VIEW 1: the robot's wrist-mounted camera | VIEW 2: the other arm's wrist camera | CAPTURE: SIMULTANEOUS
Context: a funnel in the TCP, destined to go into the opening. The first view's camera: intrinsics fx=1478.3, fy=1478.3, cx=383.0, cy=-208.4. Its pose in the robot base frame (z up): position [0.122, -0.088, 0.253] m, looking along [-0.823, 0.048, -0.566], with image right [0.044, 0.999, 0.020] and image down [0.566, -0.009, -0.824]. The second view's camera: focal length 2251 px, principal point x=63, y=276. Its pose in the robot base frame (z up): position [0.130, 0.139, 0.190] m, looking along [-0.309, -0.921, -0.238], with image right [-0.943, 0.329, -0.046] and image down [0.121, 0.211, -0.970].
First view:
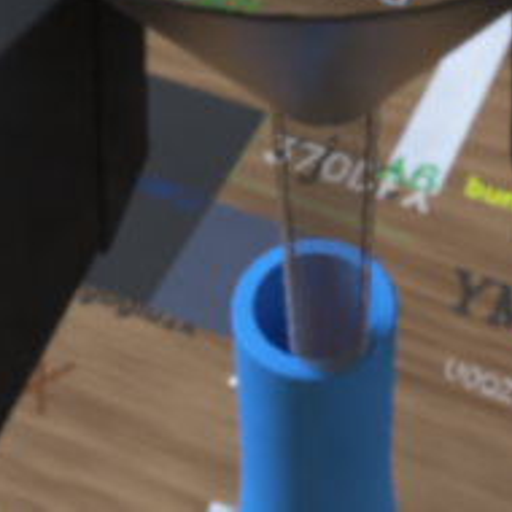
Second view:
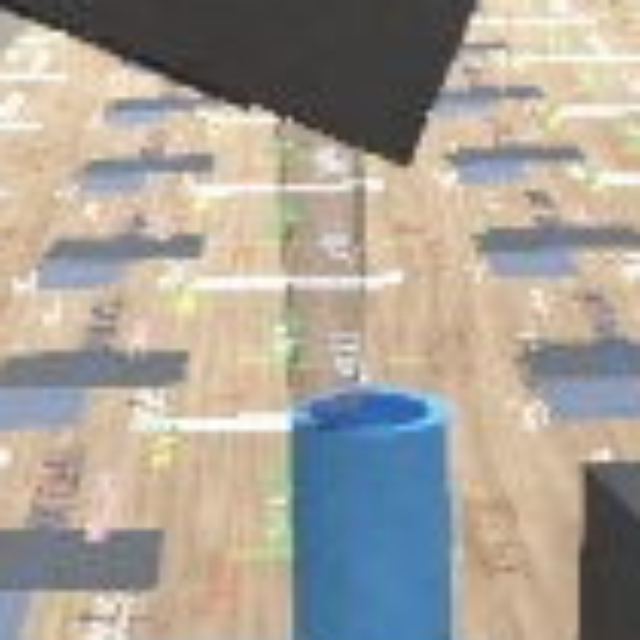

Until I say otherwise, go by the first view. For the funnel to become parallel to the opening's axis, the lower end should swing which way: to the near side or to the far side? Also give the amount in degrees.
0 degrees
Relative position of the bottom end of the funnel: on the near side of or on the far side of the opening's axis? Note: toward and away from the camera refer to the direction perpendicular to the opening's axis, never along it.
Near side
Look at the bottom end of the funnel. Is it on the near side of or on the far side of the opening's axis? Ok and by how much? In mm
6.1 mm to the near side
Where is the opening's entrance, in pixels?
x=315, y=304
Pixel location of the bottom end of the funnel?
x=328, y=339
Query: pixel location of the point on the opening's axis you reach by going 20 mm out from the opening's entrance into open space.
x=313, y=184
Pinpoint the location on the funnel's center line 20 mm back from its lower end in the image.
x=327, y=217
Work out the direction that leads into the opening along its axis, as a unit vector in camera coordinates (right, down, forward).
[-0.02, 0.82, 0.57]
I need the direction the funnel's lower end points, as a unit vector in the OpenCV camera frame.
[-0.01, 0.83, 0.56]
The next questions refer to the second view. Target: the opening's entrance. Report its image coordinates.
x=368, y=409
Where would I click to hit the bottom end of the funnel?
x=325, y=403
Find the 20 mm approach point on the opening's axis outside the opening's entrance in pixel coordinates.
x=365, y=241
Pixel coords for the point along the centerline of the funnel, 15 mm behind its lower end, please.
x=323, y=275
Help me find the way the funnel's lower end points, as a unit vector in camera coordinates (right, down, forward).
[0.04, 0.97, 0.23]
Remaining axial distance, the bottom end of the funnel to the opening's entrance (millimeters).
2.1 mm
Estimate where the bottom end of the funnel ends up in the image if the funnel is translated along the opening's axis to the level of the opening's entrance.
x=326, y=420
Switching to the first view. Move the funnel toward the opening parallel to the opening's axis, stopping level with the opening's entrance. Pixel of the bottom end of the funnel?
x=328, y=351
